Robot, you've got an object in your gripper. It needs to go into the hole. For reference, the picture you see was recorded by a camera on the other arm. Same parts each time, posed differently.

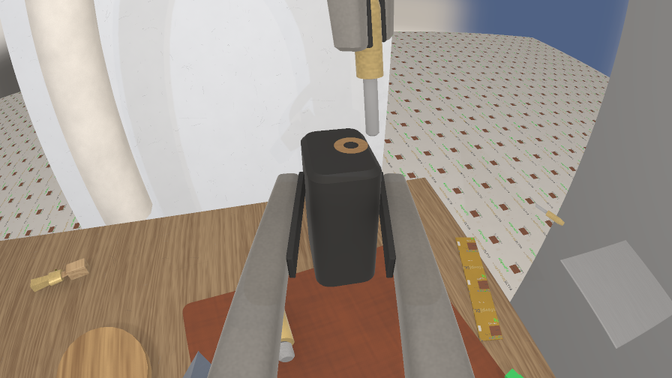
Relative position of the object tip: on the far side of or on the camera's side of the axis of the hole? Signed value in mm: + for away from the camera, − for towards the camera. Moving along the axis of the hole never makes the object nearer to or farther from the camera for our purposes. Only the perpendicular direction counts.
5
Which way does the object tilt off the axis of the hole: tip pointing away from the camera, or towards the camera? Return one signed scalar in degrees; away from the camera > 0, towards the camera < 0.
-2
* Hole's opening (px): [350, 145]
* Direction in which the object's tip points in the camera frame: [0.08, 0.84, 0.53]

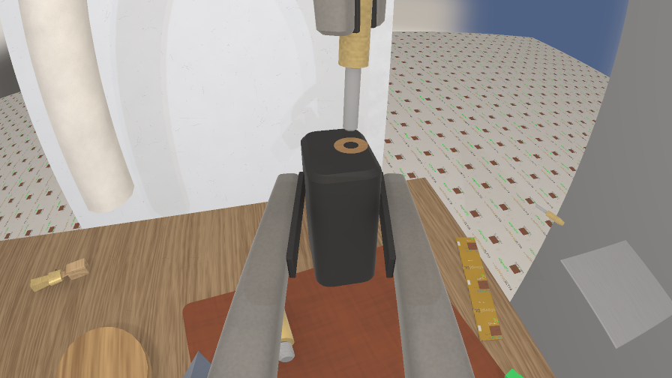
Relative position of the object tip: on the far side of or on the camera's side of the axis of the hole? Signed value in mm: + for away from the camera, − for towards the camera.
-3
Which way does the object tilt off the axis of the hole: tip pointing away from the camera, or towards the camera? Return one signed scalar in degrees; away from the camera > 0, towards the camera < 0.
0
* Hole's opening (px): [350, 145]
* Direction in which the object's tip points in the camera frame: [-0.04, 0.83, 0.55]

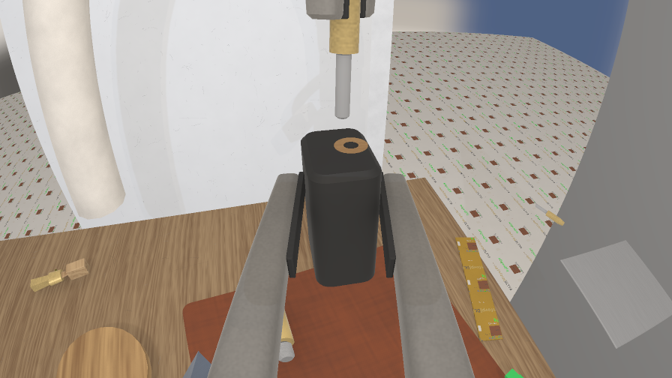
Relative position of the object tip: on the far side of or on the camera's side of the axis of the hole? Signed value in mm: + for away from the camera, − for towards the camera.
-1
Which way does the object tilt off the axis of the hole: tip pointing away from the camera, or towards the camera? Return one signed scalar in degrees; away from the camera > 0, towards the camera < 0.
-4
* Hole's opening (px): [350, 145]
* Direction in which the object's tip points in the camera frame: [-0.02, 0.87, 0.50]
